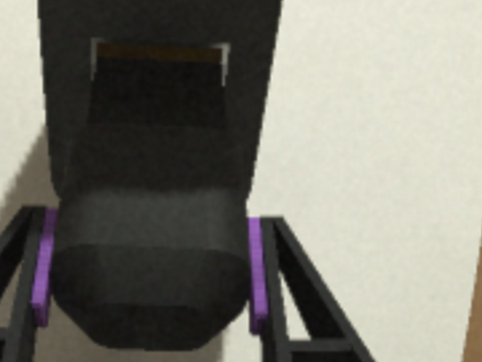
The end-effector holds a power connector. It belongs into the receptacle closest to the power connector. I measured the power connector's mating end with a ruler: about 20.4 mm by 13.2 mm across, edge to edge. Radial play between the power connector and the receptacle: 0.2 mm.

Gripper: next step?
It's lined up and straight, so push it straight in.
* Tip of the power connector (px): [158, 89]
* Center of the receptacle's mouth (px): [158, 77]
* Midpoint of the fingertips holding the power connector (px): [152, 224]
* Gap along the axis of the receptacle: 3.1 mm
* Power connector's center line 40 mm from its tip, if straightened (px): [150, 291]
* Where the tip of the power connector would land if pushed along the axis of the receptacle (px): [158, 78]
